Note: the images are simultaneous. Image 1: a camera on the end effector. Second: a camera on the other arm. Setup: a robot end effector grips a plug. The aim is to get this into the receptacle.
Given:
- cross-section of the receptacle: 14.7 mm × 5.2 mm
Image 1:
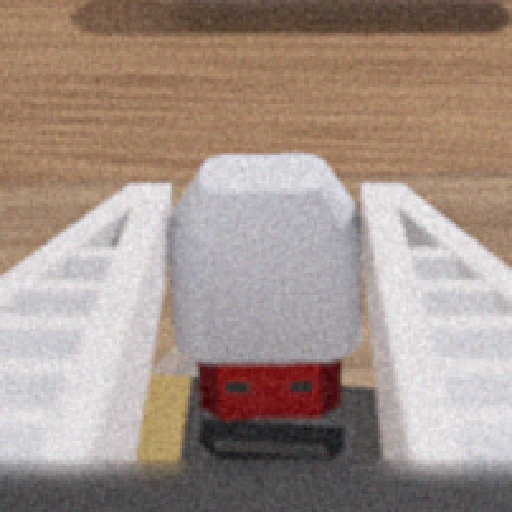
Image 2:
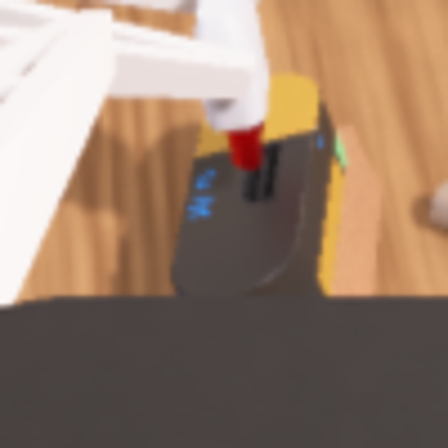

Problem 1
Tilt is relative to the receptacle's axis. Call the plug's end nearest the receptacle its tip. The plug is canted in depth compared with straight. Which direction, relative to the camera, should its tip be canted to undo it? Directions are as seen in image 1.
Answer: Away from the camera
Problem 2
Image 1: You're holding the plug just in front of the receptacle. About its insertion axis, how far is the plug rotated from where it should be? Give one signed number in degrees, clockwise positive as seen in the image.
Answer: -4°
